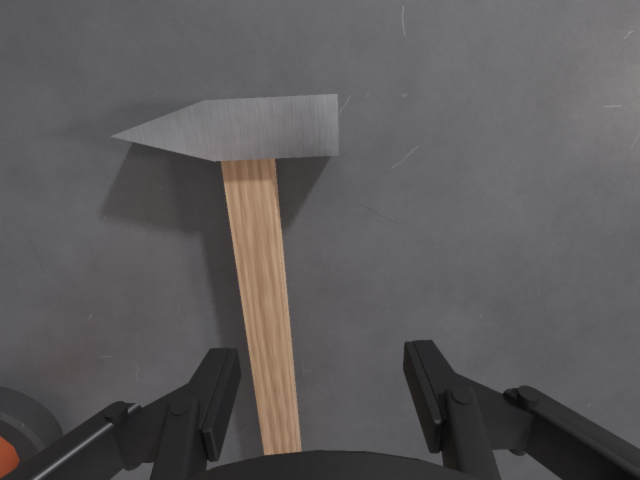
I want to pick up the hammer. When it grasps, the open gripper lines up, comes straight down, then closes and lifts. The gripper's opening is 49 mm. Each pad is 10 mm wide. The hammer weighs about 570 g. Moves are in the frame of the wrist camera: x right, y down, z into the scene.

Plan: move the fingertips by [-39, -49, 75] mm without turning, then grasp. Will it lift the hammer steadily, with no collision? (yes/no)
no

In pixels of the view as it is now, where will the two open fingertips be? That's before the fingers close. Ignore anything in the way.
[196, 215] and [292, 211]

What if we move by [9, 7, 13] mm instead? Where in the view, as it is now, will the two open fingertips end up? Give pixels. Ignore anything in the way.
[275, 368] and [421, 362]

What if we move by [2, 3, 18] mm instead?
[258, 353] and [397, 348]

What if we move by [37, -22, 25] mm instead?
[354, 279] and [487, 274]

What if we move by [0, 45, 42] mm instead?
[262, 435] and [379, 431]

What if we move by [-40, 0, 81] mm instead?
[198, 308] and [291, 305]

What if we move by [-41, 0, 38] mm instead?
[160, 329] and [280, 324]
